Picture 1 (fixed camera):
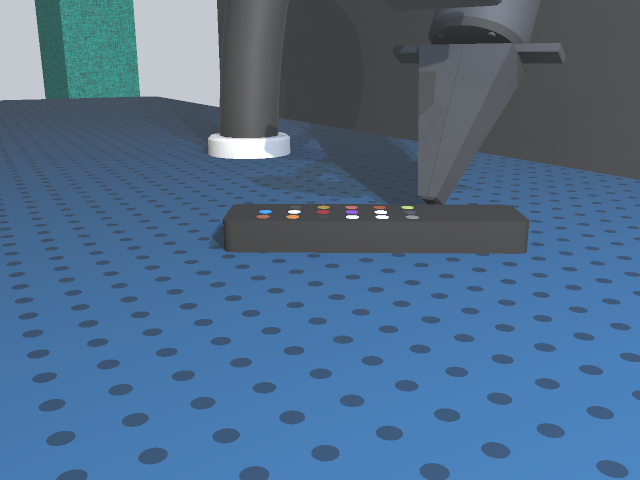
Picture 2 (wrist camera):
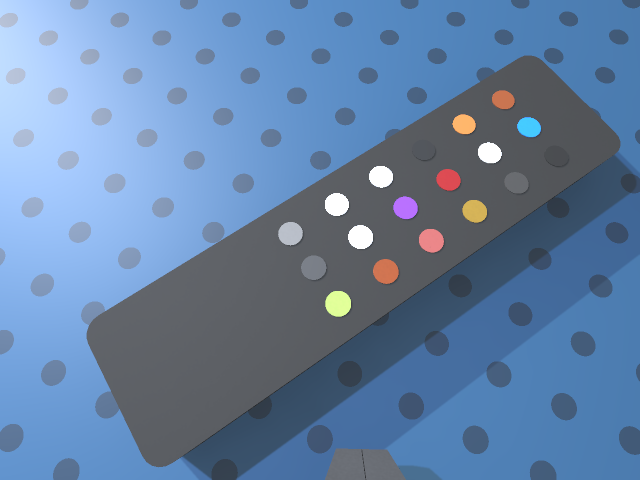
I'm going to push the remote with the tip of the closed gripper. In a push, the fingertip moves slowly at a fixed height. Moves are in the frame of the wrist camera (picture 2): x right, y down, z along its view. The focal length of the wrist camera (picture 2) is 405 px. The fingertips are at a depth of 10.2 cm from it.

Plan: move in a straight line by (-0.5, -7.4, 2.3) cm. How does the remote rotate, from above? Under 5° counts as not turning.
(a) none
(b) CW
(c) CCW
b
